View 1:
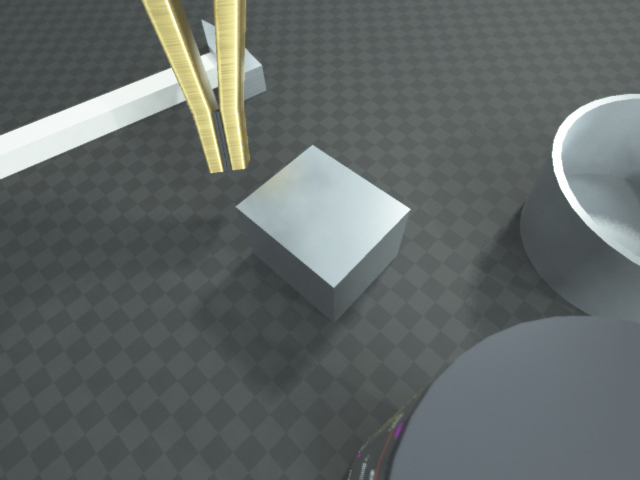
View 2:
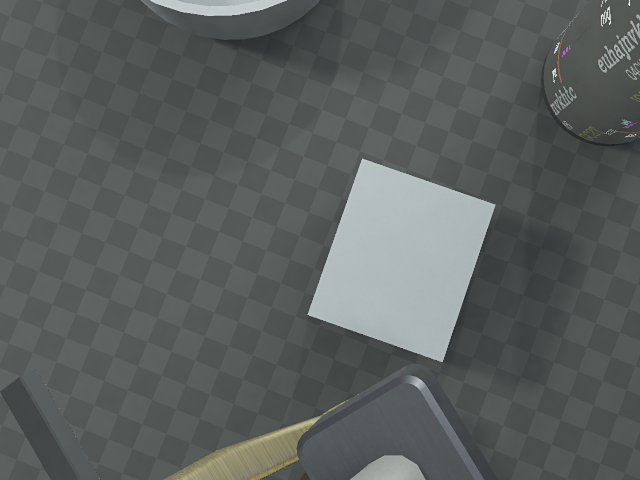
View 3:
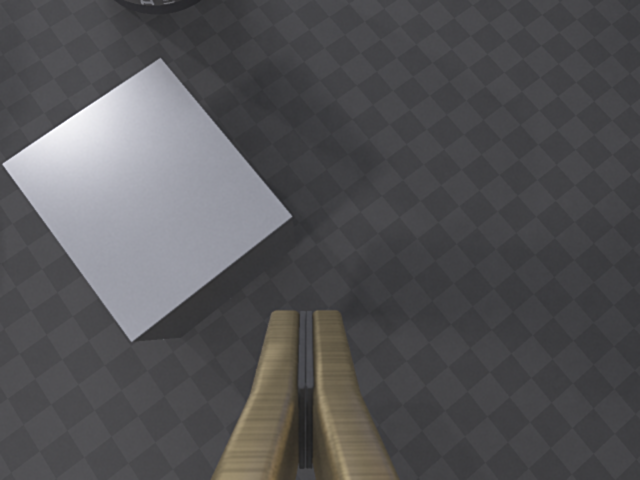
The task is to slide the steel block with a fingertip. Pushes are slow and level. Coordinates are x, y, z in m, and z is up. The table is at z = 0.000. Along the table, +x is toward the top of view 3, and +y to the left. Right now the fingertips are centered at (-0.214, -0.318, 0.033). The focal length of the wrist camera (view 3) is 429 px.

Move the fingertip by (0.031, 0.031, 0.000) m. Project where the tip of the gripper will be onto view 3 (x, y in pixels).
(195, 234)

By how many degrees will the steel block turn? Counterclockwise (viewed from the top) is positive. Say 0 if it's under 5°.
0

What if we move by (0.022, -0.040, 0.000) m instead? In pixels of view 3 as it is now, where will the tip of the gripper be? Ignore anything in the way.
(448, 266)

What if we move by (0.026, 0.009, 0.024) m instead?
(267, 235)

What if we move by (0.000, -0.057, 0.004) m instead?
(521, 347)

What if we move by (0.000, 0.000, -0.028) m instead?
(306, 343)
